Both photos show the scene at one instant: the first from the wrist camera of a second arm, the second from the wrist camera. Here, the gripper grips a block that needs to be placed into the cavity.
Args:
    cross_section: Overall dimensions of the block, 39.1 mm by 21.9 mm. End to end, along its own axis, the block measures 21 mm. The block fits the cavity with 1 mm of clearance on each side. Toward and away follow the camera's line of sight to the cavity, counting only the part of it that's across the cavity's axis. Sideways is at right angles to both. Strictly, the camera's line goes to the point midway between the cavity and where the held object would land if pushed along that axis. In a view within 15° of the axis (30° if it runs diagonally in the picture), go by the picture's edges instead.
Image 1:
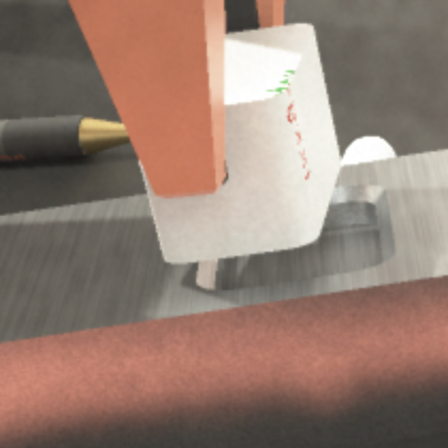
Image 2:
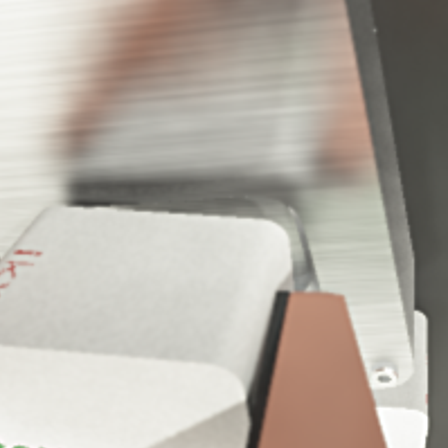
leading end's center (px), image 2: [169, 265]
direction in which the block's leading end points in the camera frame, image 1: [0.14, 0.88, 0.46]

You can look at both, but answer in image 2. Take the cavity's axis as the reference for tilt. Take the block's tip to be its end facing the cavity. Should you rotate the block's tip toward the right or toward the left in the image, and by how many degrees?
Toward the left, 3°

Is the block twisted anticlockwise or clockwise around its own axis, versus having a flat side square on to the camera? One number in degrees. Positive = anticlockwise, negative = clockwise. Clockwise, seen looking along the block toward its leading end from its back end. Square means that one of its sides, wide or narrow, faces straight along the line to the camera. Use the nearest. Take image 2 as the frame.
28

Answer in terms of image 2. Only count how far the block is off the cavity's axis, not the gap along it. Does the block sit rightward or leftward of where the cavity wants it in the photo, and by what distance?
Leftward, 1 mm
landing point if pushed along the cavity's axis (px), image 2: [179, 242]
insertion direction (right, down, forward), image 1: [0.12, 0.90, 0.42]
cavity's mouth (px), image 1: [296, 233]
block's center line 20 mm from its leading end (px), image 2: [99, 401]
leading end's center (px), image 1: [256, 208]
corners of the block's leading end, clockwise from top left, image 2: [32, 204], [287, 221], [297, 322], [66, 303]

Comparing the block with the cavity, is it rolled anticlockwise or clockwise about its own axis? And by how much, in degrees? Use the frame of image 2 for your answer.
clockwise, 7 deg

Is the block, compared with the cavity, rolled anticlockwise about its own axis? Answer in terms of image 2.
no
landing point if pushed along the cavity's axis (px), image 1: [262, 236]
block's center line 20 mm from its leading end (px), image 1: [226, 74]

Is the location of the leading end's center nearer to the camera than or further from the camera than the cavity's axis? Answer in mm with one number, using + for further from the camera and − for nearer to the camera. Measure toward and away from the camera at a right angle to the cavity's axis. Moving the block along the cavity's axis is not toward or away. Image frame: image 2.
-5
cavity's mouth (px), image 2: [179, 264]
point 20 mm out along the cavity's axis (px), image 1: [271, 98]
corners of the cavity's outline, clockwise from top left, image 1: [219, 208], [372, 185], [383, 262], [209, 289]
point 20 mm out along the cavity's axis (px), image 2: [125, 392]

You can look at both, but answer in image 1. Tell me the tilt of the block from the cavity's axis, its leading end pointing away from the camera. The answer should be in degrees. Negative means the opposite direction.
3

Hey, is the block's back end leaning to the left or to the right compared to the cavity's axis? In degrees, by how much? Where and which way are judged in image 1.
left, 2 deg
